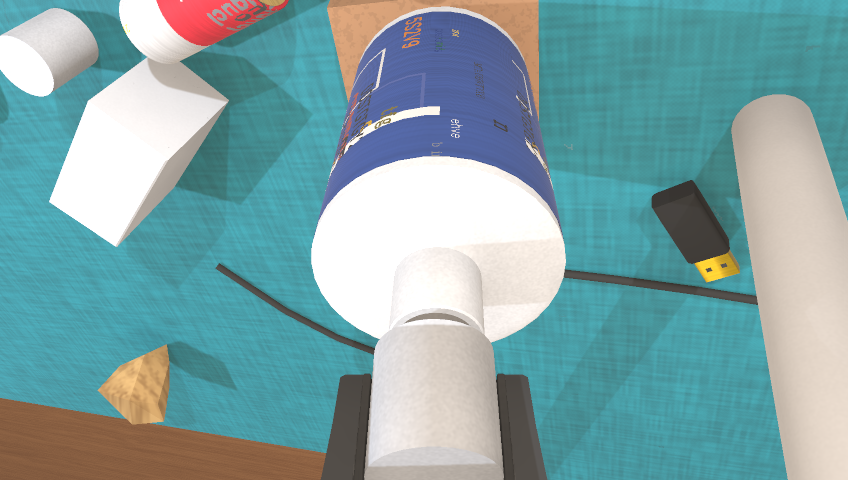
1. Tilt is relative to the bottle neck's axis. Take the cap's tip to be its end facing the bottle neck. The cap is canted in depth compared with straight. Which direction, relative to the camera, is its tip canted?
Toward the camera

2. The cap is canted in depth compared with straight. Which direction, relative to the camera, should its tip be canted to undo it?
Away from the camera

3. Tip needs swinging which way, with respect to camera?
Away from the camera.

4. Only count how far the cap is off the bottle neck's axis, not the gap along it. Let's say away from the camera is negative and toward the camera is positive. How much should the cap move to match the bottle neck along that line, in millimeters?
+0.8 mm

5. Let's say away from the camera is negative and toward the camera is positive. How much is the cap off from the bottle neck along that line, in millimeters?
-0.8 mm

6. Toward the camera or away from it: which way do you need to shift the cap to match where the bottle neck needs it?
Toward
